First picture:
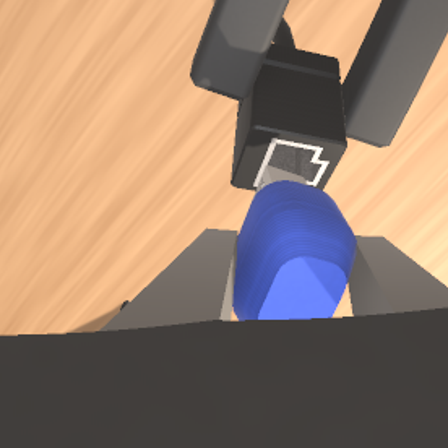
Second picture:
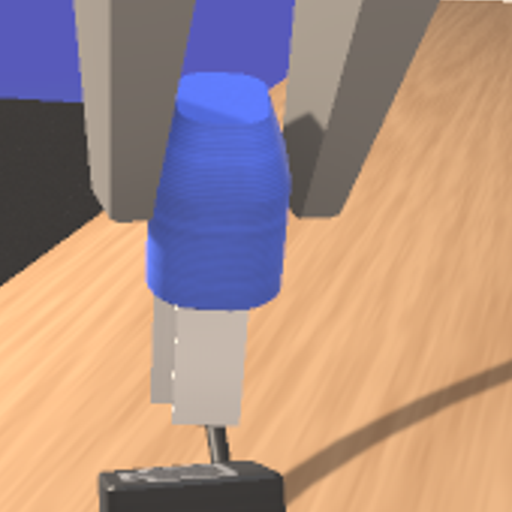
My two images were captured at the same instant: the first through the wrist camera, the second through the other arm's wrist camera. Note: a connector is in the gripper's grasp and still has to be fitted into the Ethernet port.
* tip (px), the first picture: [272, 201]
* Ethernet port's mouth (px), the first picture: [286, 167]
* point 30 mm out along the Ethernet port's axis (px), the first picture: [284, 327]
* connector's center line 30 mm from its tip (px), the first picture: [299, 292]
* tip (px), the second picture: [205, 392]
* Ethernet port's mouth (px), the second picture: [185, 472]
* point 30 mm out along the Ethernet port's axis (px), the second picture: [167, 177]
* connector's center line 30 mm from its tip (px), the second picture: [221, 120]
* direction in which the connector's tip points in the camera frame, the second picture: [-0.05, 0.86, 0.51]
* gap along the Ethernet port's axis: 7.9 mm
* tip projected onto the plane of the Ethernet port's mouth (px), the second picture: [210, 470]
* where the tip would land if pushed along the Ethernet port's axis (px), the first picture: [273, 164]

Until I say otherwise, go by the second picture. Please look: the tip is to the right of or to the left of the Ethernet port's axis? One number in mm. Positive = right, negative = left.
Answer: +2.5

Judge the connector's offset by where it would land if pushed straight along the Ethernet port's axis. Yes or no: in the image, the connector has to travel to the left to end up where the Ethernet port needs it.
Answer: Yes

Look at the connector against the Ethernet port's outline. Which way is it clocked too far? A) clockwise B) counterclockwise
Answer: A

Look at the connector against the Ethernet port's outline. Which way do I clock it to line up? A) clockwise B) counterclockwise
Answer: B

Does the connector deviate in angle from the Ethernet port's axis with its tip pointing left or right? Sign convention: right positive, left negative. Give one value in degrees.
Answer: -6

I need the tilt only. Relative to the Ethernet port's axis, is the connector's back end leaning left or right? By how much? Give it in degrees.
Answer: right, 6°

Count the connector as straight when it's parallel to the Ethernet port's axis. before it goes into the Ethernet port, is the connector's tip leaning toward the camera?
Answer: no

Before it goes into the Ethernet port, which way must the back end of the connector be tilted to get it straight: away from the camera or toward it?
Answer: The back end must be tilted 34° away from the camera.
